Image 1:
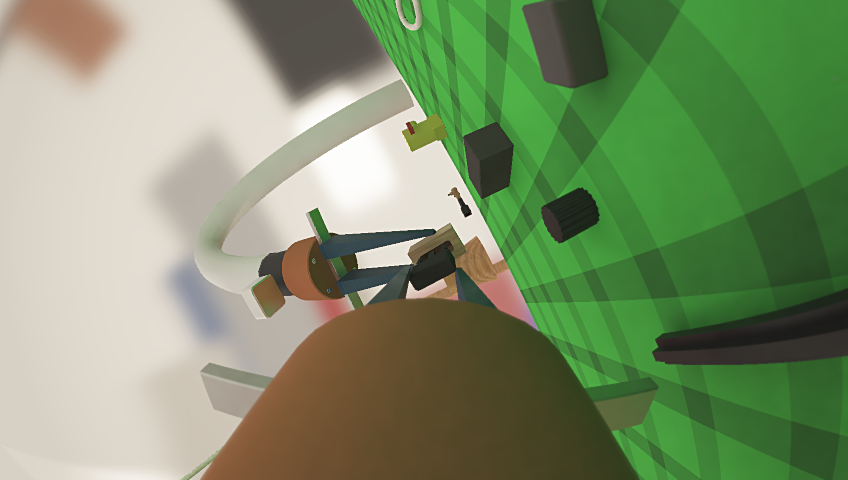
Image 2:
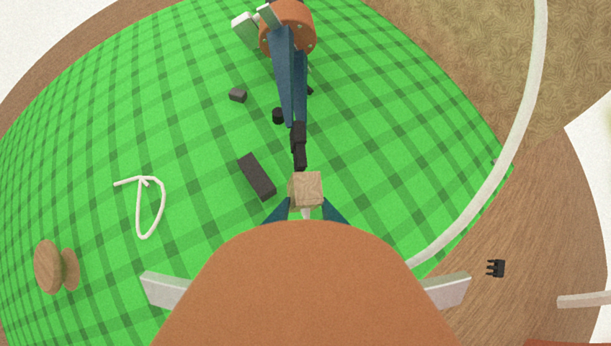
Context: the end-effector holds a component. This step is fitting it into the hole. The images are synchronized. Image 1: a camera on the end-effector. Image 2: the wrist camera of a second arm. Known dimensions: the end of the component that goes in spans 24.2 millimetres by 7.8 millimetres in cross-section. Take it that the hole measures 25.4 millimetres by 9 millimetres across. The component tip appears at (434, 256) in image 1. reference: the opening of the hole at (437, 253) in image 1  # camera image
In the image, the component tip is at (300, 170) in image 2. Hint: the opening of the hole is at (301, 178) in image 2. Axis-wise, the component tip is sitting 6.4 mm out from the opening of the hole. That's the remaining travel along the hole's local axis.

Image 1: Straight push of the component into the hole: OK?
No. Shift the component 2.1 mm right. Then slide it straight in.
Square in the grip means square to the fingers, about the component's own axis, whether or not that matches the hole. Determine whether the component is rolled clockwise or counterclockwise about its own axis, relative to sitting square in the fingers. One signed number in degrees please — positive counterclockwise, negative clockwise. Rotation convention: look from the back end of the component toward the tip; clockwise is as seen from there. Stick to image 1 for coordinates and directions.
32
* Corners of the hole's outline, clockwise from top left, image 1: (419, 257), (448, 239), (455, 249), (425, 267)
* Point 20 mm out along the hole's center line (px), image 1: (437, 260)
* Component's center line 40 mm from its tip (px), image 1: (432, 274)
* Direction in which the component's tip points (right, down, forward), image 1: [0.06, -0.21, 0.98]
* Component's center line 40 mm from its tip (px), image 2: (296, 128)
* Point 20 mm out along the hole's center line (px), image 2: (299, 156)
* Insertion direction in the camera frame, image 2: [0.11, 0.95, -0.29]
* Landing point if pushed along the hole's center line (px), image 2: (301, 177)
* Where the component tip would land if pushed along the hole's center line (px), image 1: (434, 254)
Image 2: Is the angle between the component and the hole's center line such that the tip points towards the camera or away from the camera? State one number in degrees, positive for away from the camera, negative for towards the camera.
1
